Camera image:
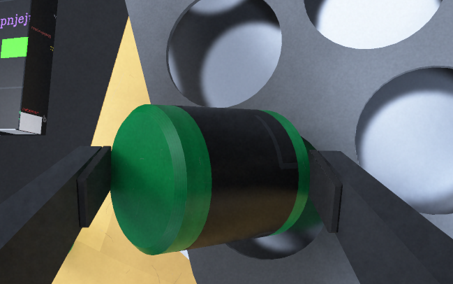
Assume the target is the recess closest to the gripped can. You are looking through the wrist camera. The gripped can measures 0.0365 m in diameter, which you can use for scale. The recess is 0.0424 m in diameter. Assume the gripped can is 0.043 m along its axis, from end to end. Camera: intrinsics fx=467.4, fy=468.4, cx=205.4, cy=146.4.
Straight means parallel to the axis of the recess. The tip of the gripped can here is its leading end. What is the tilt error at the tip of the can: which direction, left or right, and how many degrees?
Right, 31.5°

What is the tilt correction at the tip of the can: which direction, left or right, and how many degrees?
Left, 31.5°

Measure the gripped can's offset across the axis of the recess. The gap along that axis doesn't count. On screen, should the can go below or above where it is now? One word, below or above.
below

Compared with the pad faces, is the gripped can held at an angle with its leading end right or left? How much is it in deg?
right, 53.1 deg

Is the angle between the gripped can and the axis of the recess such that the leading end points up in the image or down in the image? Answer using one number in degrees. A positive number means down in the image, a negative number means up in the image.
-4.9

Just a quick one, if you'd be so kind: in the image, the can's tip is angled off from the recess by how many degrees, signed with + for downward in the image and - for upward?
-4.9°

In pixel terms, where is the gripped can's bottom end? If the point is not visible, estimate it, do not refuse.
x=267, y=172

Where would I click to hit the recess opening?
x=263, y=191

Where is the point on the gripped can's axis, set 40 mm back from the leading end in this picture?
x=148, y=179

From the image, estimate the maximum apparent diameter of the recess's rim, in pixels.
134 px

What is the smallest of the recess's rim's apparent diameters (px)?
129 px

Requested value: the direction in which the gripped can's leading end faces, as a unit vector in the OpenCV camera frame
[0.81, -0.01, 0.59]

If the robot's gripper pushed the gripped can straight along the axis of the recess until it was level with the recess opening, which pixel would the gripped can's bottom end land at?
x=275, y=174

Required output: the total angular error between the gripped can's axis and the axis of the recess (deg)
32.0 deg

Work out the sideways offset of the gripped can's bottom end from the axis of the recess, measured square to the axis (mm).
6.7 mm
